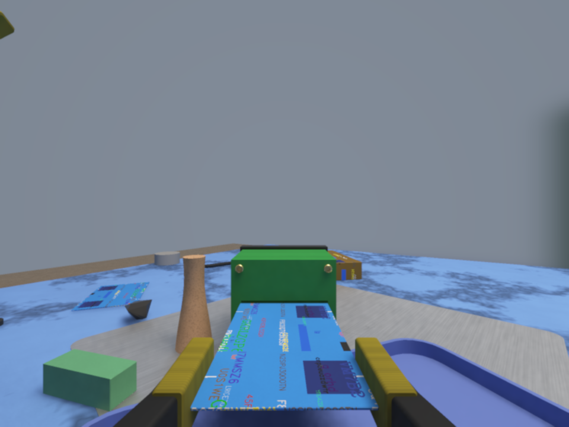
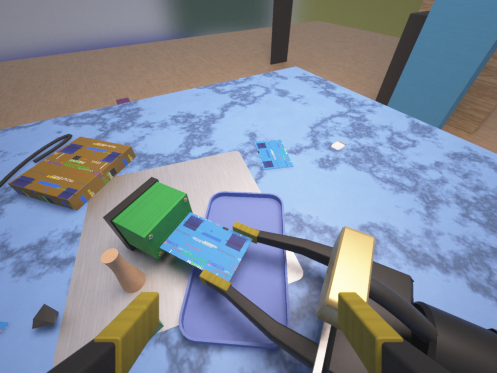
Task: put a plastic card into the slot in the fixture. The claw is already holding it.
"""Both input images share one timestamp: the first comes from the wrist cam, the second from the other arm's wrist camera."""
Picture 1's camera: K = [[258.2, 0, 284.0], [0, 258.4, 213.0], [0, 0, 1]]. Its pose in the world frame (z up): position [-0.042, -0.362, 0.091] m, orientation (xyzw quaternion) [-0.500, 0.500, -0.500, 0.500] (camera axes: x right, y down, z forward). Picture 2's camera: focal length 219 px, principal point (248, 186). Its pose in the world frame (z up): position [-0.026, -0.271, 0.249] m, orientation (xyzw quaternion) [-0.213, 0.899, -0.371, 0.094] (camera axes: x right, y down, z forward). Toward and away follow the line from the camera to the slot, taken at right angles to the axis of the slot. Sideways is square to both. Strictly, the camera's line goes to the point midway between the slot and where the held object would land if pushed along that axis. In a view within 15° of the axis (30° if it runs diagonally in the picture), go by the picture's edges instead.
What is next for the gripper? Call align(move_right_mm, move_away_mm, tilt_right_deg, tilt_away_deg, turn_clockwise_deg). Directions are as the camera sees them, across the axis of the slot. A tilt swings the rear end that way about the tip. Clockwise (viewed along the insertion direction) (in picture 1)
align(0.2, 0.0, 0, 0, 0)
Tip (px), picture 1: (283, 303)
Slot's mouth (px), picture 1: (284, 302)
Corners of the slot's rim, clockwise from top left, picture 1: (242, 300), (326, 300), (326, 303), (242, 303)
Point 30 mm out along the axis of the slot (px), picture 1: (284, 322)
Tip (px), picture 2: (175, 228)
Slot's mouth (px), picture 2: (173, 227)
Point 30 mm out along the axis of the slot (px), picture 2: (194, 237)
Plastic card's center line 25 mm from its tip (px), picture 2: (193, 237)
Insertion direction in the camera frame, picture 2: [-0.89, -0.31, 0.33]
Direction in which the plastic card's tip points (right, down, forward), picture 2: [-0.89, -0.31, 0.32]
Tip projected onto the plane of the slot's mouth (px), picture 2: (173, 227)
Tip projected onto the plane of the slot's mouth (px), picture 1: (283, 302)
